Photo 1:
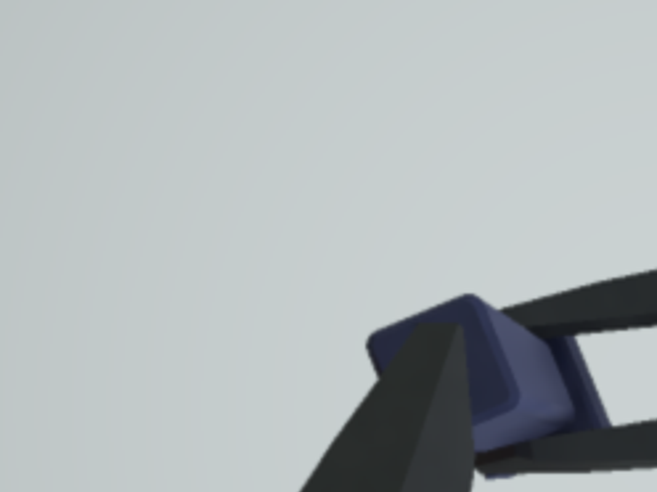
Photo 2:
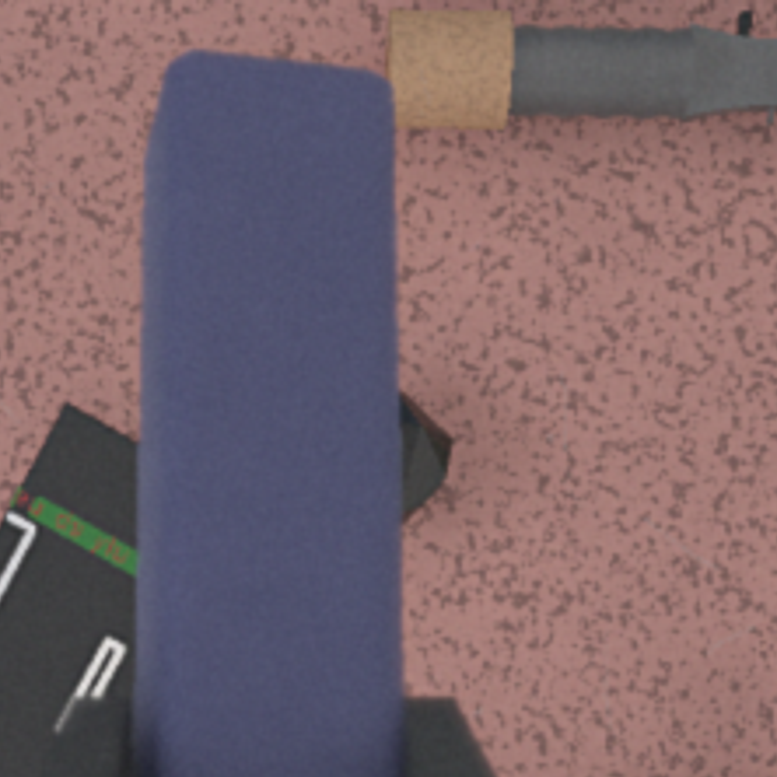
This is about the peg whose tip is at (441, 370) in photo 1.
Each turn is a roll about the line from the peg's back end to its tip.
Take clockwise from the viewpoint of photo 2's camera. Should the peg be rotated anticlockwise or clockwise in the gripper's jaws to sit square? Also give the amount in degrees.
Anticlockwise, 11°
